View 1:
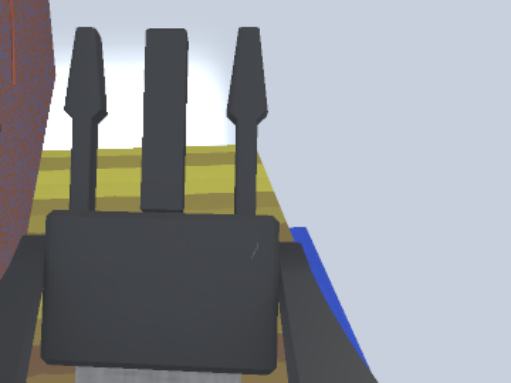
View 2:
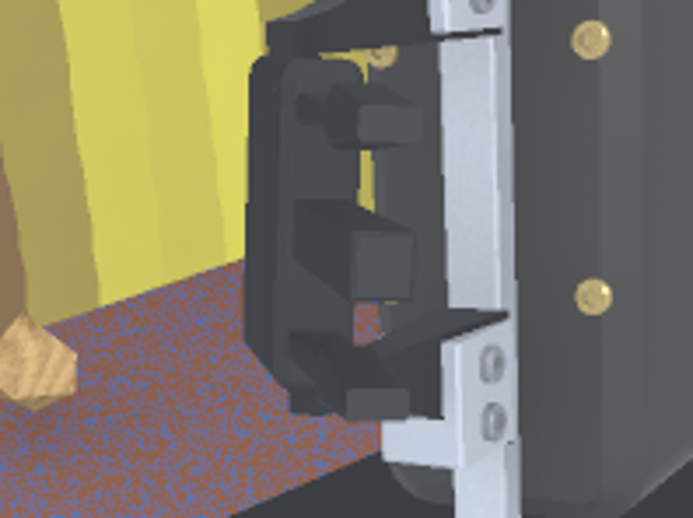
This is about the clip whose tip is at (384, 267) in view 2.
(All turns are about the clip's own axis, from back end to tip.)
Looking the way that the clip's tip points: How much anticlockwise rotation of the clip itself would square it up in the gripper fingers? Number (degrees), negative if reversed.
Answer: -5

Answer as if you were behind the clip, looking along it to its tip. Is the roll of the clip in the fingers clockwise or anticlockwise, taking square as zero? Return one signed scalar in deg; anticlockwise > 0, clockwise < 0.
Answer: 5

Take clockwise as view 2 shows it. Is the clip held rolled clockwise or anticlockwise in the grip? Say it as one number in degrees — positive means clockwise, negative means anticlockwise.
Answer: 5

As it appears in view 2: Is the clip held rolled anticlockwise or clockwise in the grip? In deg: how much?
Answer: 5° clockwise

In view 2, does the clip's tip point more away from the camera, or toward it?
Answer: Toward
